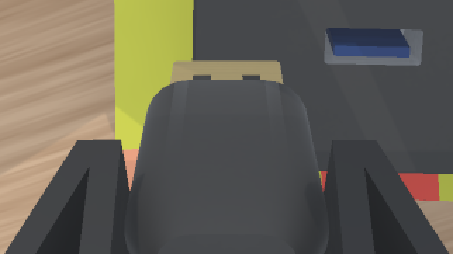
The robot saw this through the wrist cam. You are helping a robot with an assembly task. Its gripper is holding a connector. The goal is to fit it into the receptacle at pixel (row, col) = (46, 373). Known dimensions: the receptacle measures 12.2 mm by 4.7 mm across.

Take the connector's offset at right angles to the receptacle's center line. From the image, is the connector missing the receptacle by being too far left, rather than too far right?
Yes
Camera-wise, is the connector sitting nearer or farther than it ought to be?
nearer
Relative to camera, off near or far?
Near
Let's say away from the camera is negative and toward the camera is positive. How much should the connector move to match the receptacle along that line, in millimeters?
-5 mm
